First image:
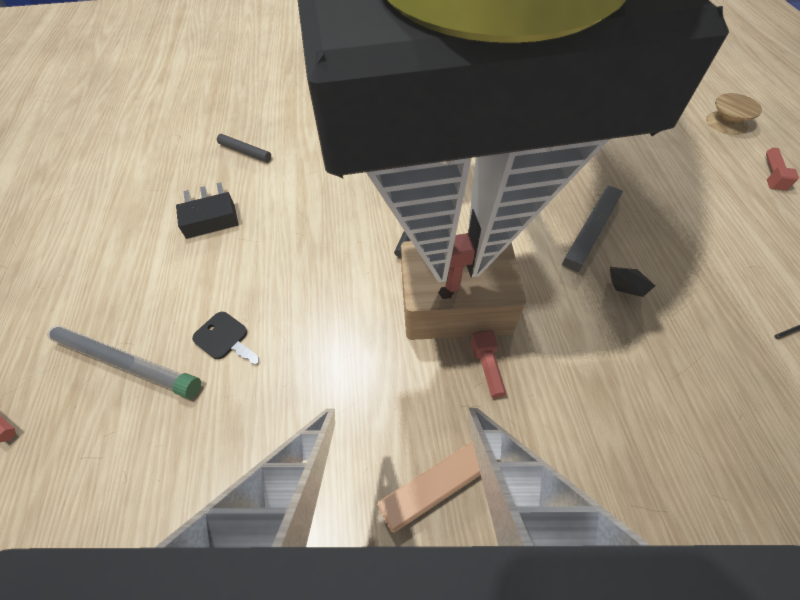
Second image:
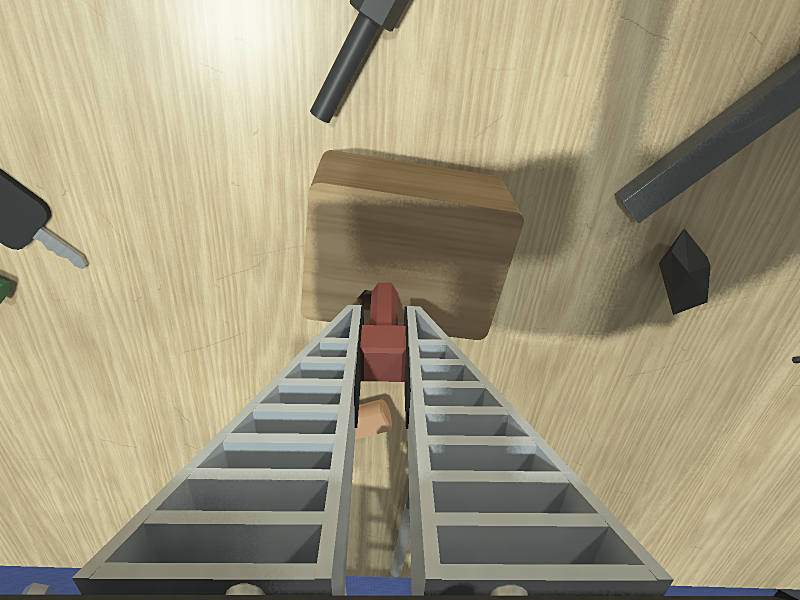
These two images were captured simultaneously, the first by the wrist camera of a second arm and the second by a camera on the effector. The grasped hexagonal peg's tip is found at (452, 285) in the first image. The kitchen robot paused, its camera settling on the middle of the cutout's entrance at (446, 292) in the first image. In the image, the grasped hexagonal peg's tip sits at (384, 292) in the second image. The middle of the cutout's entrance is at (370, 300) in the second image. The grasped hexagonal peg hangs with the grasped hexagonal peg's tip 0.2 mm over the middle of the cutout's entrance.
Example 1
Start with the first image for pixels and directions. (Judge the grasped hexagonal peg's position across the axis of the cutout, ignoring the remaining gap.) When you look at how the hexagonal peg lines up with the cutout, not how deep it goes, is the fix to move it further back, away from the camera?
No

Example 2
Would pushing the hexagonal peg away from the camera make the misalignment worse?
Yes

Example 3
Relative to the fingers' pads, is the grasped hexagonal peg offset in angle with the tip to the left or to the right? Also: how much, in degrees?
0 deg

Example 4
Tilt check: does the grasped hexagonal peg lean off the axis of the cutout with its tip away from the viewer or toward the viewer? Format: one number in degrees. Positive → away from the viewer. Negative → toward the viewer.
1

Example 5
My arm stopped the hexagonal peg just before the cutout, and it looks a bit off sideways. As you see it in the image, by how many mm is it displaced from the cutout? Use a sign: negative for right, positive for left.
-3 mm

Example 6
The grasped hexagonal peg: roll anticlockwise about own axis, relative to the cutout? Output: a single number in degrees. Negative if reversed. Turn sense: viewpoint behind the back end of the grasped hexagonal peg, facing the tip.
7

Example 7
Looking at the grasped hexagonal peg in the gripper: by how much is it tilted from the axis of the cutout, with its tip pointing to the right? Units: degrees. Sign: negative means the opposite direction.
0

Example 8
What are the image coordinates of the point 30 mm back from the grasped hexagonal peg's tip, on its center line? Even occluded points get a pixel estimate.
(458, 252)

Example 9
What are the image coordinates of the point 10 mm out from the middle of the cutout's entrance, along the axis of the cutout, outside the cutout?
(447, 282)

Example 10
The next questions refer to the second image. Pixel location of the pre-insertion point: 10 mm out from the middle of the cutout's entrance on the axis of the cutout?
(369, 317)

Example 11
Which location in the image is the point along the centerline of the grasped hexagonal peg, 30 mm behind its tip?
(383, 350)

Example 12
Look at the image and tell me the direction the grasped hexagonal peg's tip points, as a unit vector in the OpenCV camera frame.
[-0.01, -0.56, 0.83]

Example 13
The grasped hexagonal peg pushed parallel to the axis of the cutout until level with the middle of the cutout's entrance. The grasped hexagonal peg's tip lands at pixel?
(384, 292)

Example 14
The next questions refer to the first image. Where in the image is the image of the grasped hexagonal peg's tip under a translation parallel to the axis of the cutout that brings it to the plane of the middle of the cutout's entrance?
(452, 286)

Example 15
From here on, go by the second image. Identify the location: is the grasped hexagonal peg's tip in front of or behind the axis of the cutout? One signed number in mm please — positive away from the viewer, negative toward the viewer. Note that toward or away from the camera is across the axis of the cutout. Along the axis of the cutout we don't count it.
-4
